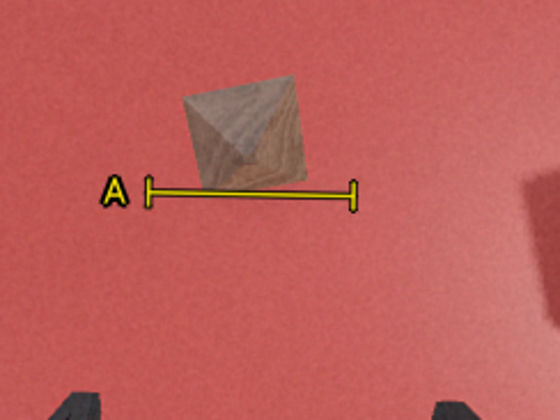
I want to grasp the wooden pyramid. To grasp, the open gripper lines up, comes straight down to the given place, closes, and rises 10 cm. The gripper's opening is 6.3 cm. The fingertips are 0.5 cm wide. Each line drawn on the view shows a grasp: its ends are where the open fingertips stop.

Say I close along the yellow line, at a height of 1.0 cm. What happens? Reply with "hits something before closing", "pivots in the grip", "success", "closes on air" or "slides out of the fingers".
closes on air
